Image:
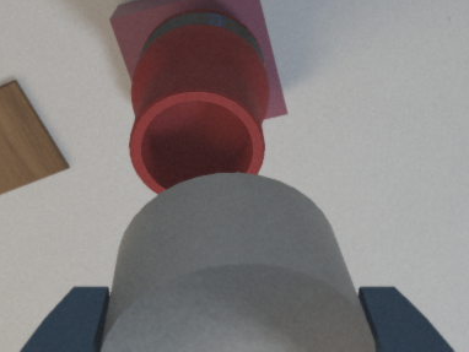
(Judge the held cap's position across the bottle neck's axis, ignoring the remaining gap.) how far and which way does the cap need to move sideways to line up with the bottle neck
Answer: 7 mm left

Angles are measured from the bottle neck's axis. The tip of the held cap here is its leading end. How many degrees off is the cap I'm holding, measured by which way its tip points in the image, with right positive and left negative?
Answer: -3°

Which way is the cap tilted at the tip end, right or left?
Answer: Left
